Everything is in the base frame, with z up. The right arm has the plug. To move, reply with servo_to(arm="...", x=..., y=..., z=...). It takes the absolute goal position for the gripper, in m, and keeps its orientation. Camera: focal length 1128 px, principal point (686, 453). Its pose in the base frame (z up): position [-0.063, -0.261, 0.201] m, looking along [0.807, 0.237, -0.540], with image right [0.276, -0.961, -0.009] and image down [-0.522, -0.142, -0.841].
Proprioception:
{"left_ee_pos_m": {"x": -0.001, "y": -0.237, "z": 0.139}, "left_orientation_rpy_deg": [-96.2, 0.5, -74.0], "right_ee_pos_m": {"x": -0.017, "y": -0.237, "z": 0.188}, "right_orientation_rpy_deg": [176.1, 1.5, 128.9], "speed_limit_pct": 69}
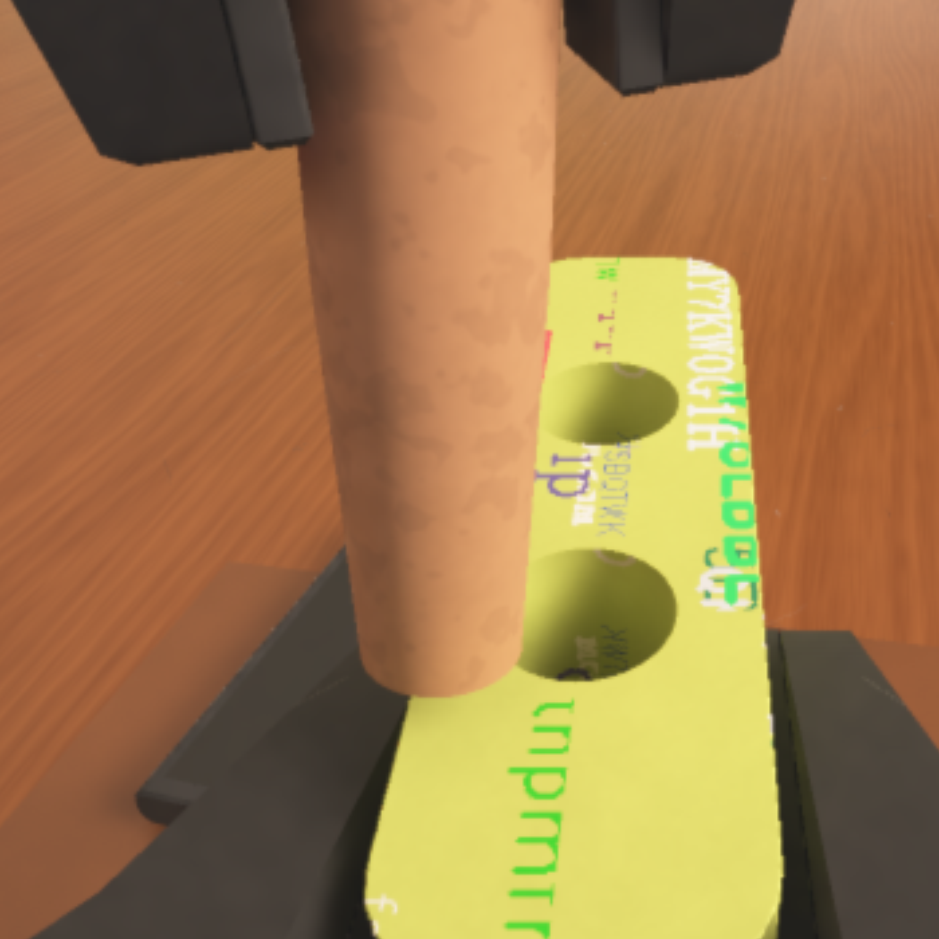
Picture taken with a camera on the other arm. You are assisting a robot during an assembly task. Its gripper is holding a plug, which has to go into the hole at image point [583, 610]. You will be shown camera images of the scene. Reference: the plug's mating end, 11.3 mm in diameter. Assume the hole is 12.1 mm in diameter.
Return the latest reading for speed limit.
69%
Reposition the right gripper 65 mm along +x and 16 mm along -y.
servo_to(arm="right", x=0.048, y=-0.253, z=0.188)
